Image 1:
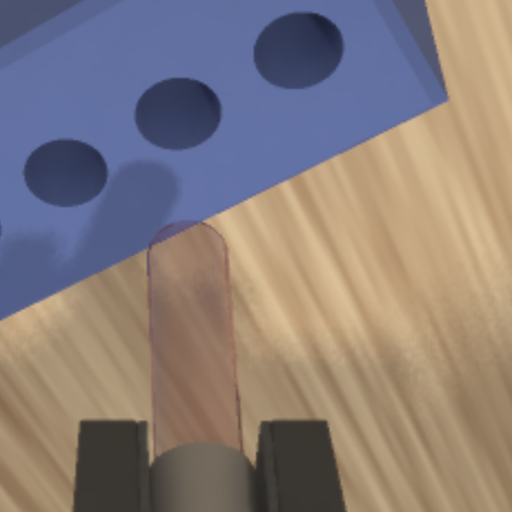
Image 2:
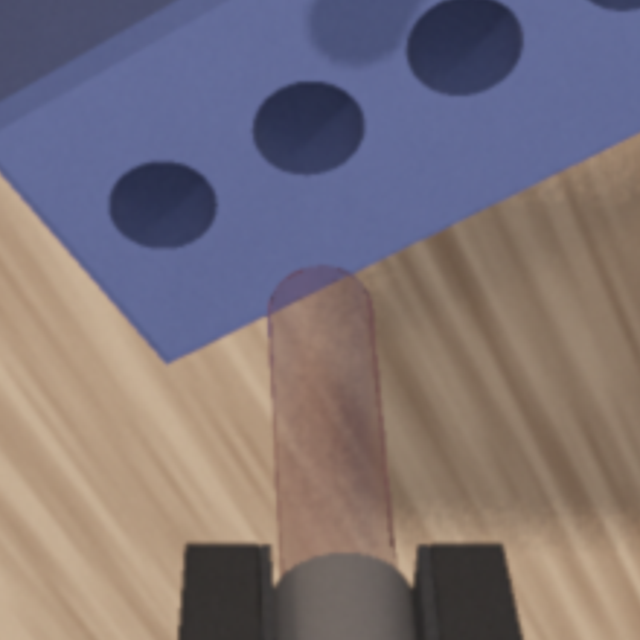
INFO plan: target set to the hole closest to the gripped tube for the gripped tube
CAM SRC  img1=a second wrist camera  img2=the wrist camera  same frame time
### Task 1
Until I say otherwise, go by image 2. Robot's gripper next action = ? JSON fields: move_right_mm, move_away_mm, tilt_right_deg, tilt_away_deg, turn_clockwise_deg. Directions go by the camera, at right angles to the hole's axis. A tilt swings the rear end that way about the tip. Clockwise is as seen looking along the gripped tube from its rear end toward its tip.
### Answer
{"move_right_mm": 0.0, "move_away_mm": 0.0, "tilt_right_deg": 0, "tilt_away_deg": 0, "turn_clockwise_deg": 0}
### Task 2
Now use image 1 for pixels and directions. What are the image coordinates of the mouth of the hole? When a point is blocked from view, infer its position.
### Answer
(178, 114)
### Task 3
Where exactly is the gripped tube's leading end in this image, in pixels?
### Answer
(187, 248)
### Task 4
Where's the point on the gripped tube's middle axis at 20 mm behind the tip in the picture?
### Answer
(194, 383)
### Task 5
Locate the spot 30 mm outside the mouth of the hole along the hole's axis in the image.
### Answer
(189, 291)
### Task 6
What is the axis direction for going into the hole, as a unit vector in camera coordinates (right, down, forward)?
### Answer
[0.00, -0.77, 0.64]
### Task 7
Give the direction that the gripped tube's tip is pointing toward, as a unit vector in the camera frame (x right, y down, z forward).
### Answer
[0.01, -0.77, 0.64]
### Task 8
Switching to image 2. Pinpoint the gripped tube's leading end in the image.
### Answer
(319, 302)
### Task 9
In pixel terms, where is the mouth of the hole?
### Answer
(308, 129)
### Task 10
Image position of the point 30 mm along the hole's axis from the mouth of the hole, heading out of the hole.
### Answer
(323, 358)
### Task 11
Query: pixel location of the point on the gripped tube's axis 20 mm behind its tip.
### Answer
(331, 477)
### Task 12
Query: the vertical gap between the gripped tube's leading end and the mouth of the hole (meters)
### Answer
0.0232
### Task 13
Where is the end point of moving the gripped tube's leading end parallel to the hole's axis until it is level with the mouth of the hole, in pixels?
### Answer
(308, 129)
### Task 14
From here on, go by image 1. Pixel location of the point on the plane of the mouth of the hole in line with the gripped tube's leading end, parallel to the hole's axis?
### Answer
(178, 114)
